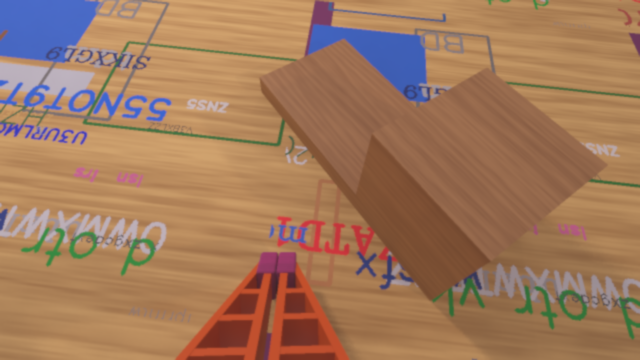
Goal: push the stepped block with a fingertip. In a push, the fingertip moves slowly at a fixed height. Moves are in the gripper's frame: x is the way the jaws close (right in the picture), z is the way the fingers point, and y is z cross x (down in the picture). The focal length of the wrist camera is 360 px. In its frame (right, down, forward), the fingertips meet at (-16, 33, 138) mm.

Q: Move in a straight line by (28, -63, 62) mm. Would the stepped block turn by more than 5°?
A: Yes.
